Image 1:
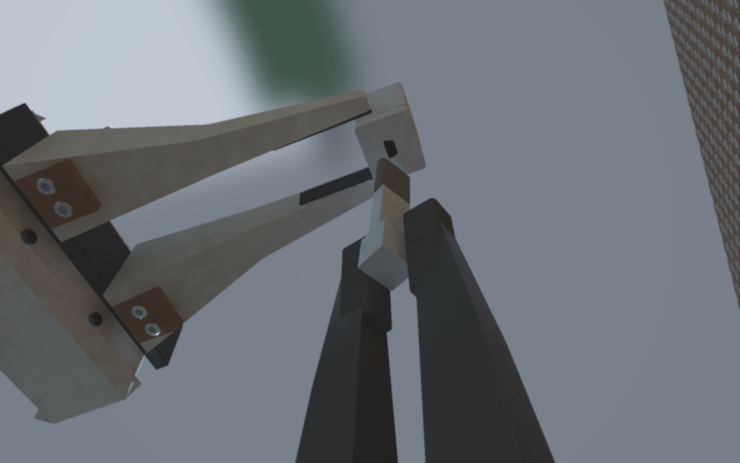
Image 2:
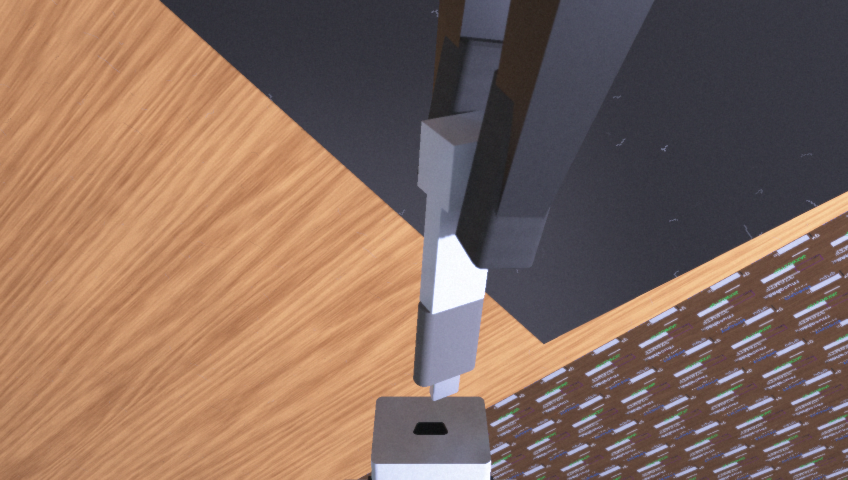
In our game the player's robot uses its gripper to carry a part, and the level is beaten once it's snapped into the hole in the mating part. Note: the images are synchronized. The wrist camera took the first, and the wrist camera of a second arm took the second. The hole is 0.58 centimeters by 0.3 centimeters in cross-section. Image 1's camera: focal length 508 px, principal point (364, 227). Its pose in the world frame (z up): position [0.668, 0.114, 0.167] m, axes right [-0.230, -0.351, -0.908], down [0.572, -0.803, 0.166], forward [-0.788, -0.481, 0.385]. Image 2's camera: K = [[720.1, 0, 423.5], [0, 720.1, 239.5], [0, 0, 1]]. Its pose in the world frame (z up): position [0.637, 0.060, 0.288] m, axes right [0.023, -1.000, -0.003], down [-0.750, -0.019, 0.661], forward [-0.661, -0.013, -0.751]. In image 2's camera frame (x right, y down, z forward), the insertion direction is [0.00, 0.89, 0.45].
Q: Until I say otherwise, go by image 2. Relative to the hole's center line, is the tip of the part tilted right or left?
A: Left
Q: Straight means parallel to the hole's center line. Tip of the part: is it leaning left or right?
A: Left.
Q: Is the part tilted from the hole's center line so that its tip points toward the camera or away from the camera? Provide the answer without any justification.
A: Away
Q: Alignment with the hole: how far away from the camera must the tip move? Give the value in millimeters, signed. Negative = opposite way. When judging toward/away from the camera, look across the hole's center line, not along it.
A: 0
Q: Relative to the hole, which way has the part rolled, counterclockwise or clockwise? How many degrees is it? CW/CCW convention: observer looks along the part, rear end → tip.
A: 30° counterclockwise
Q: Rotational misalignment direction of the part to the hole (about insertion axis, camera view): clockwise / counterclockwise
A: counterclockwise
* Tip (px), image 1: (394, 163)
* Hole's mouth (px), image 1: (390, 148)
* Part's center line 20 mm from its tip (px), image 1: (391, 199)
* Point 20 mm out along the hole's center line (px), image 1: (393, 175)
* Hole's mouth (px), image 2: (430, 428)
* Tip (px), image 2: (442, 392)
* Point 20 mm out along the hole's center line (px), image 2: (431, 332)
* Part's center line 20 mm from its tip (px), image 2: (451, 298)
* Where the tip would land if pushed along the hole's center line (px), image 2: (441, 428)
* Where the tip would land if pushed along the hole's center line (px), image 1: (393, 154)
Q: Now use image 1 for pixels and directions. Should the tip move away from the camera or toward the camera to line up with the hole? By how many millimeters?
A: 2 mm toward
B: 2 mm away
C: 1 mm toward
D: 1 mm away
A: A
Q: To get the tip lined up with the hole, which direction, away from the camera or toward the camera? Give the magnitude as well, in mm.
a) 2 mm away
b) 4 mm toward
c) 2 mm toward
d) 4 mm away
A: c
